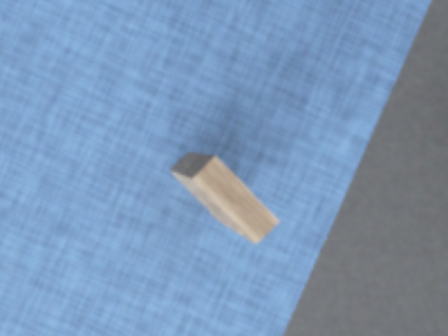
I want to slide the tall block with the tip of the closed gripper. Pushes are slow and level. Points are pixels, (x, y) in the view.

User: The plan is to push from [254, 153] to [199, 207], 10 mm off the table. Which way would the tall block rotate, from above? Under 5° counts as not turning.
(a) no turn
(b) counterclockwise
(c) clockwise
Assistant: c
